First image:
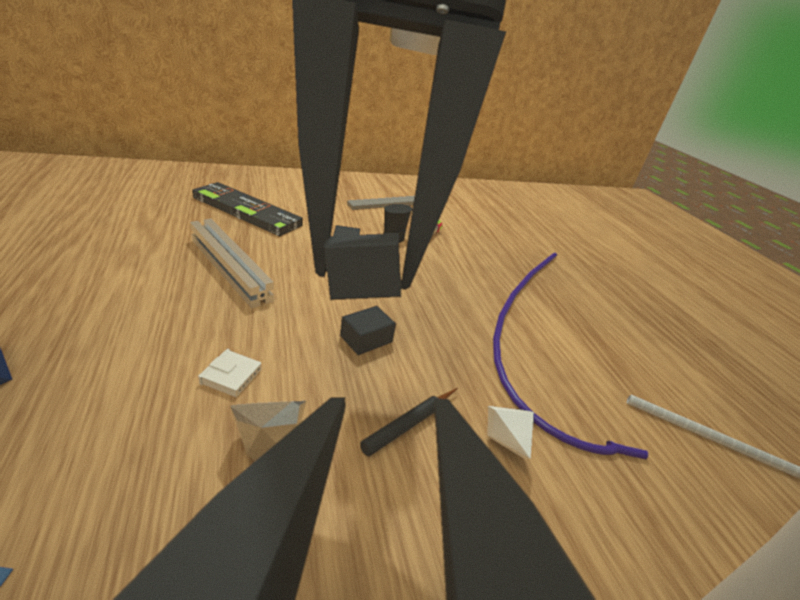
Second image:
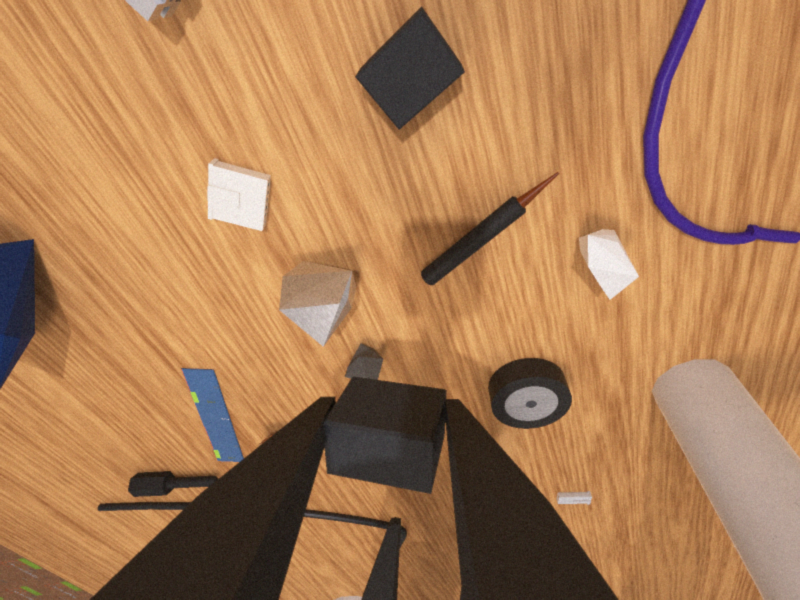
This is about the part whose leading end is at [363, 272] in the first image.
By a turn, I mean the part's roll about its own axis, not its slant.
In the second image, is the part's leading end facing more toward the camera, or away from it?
Away

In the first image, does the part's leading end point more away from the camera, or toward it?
Toward

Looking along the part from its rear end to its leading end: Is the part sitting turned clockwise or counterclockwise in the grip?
Clockwise

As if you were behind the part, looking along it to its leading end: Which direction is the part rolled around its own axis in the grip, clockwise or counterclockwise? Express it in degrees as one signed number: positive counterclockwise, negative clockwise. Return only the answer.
-12
